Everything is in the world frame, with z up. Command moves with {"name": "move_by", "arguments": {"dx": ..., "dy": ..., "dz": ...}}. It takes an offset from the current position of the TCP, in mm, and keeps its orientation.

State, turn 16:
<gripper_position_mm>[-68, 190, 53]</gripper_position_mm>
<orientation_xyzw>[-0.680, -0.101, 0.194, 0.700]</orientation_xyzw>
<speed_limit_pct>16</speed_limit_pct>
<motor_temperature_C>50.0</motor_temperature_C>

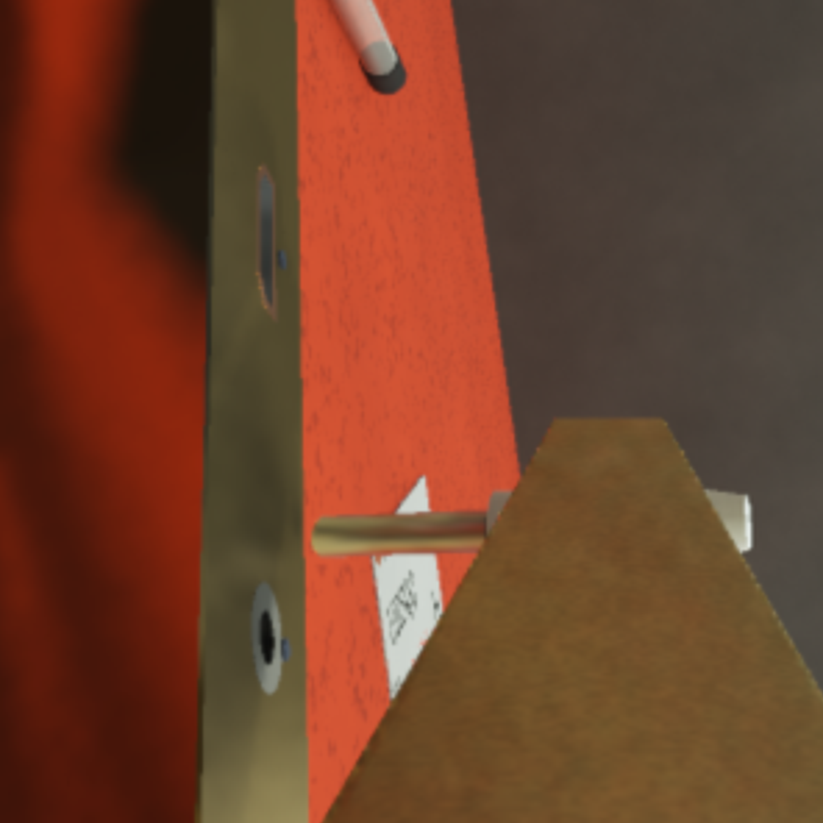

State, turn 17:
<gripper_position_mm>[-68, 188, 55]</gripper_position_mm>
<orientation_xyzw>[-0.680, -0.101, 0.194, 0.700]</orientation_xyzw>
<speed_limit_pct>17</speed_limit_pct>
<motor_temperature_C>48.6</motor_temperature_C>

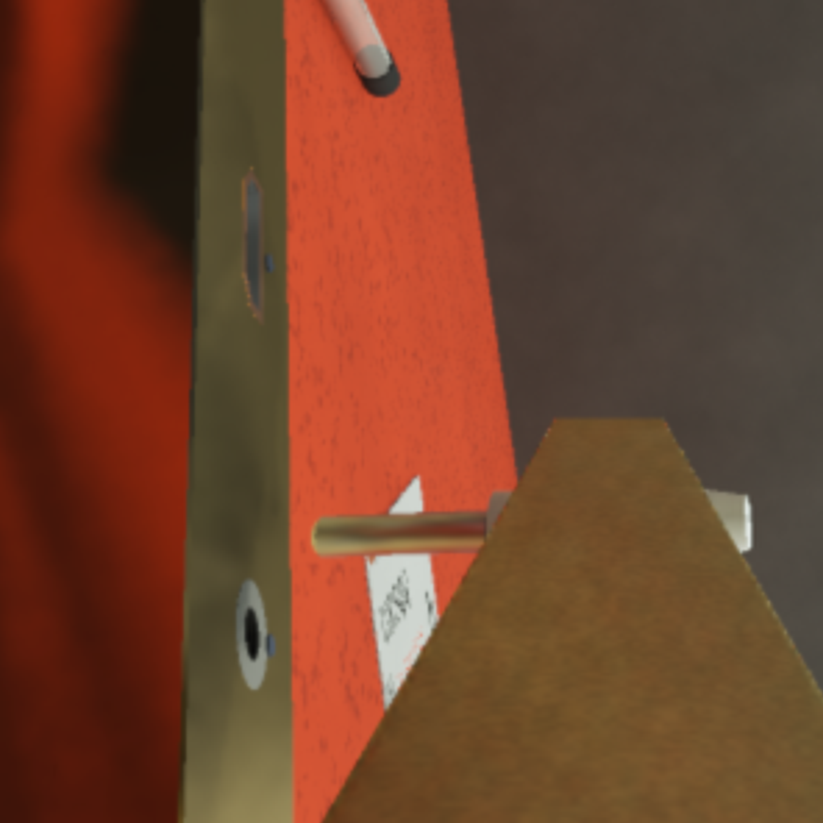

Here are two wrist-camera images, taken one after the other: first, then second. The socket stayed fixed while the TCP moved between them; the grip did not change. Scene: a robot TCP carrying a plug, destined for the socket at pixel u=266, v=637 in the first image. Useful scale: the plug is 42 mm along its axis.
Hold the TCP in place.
{"name": "move_by", "arguments": {"dx": 0, "dy": 0, "dz": 0}}
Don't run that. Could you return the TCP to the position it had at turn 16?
{"name": "move_by", "arguments": {"dx": 0, "dy": 2, "dz": -2}}
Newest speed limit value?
17%
